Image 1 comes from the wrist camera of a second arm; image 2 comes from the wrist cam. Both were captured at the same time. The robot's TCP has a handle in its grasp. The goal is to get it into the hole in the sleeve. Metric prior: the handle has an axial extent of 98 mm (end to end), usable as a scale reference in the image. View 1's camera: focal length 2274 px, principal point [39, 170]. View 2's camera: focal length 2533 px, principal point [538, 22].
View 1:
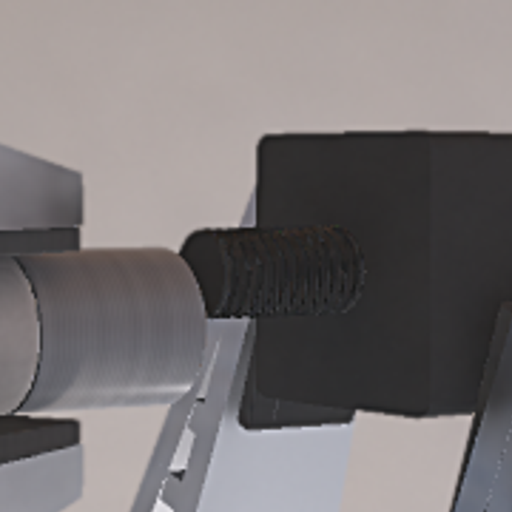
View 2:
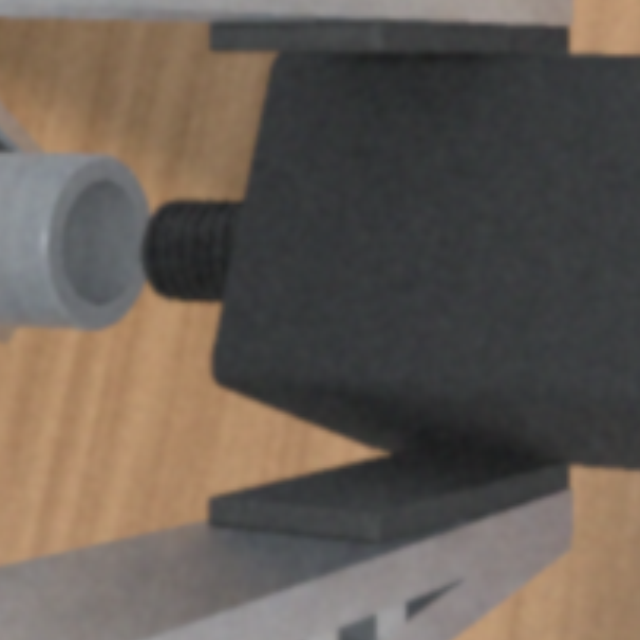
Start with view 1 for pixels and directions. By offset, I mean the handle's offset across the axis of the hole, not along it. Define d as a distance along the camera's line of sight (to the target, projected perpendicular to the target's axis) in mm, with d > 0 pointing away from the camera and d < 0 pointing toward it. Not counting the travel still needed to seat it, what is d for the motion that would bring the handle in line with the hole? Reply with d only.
1.1

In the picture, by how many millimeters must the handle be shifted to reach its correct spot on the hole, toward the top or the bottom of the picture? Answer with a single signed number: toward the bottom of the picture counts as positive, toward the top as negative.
+4.3 mm

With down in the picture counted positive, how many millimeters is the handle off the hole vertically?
-4.3 mm
